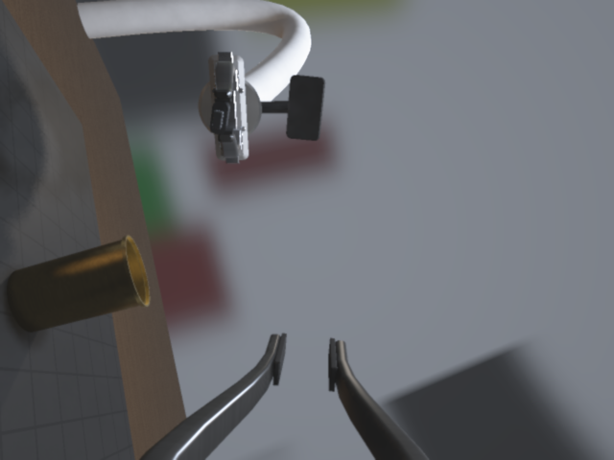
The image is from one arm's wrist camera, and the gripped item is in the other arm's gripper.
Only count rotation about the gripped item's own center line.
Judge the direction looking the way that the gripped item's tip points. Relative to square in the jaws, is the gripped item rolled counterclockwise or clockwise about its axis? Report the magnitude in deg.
Counterclockwise, 12.4 degrees

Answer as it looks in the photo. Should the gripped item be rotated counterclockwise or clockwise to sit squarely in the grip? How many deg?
Counterclockwise, 12.4 degrees

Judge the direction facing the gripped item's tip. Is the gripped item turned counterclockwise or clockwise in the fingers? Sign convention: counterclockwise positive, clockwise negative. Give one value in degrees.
-12.4

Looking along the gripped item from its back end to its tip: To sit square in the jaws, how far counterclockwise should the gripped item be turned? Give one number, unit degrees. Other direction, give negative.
-12.4
